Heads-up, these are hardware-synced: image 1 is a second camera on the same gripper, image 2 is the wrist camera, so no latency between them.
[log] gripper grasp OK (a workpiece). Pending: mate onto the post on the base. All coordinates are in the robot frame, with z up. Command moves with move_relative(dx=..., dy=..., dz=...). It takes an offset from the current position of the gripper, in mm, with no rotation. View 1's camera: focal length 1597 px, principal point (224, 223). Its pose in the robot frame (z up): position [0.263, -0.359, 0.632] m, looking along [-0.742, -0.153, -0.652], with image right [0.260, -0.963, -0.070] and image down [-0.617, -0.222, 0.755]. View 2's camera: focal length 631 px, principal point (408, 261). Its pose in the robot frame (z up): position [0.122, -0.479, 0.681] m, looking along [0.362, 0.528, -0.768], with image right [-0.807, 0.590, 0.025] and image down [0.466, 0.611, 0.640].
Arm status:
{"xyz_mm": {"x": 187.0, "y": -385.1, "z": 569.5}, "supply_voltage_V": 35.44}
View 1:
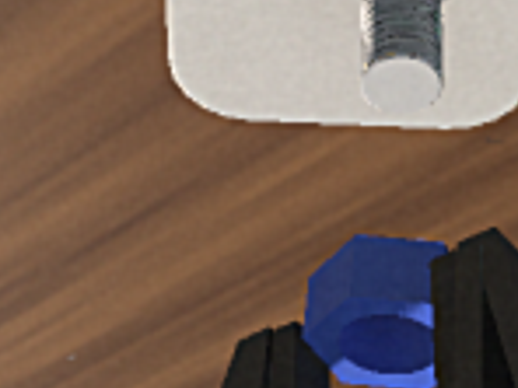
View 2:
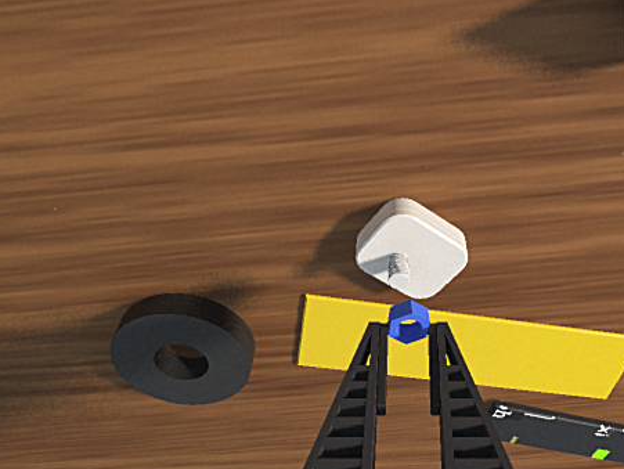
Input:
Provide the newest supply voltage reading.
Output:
35.44 V
